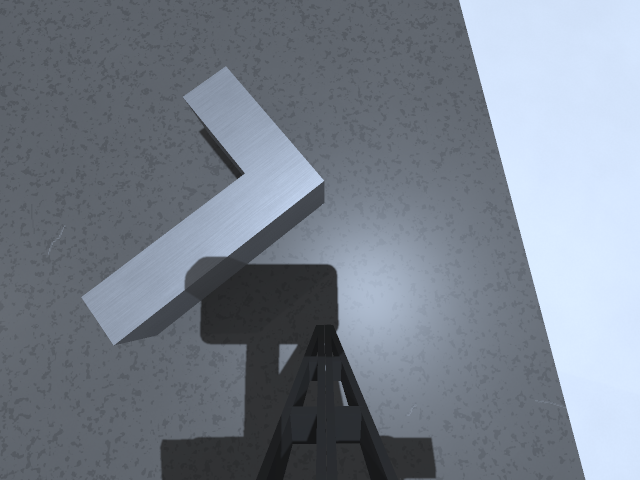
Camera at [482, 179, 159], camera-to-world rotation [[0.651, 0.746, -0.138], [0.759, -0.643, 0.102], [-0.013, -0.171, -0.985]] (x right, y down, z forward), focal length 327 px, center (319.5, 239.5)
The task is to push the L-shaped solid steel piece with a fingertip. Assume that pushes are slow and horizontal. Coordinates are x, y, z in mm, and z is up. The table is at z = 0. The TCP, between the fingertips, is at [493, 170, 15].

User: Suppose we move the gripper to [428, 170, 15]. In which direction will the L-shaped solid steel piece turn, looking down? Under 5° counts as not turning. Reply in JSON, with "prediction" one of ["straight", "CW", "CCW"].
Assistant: {"prediction": "straight"}

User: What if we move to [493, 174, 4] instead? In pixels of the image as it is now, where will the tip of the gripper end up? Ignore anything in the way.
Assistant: [331, 321]

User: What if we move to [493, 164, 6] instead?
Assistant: [315, 336]

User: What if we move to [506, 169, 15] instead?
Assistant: [342, 355]
